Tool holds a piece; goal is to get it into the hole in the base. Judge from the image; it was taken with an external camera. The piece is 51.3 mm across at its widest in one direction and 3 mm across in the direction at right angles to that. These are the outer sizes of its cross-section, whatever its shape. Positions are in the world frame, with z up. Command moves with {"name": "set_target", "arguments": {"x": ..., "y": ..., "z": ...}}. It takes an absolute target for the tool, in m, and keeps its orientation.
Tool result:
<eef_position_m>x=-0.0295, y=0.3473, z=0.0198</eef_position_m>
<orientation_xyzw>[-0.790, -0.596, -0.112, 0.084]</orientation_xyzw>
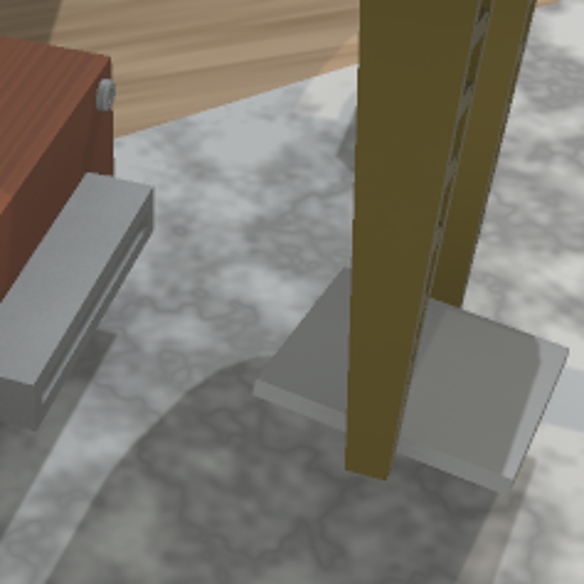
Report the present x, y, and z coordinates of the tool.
x=-0.0295, y=0.3473, z=0.0198
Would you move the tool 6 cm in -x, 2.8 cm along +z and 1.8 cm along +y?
{"name": "set_target", "arguments": {"x": -0.0895, "y": 0.3653, "z": 0.0478}}
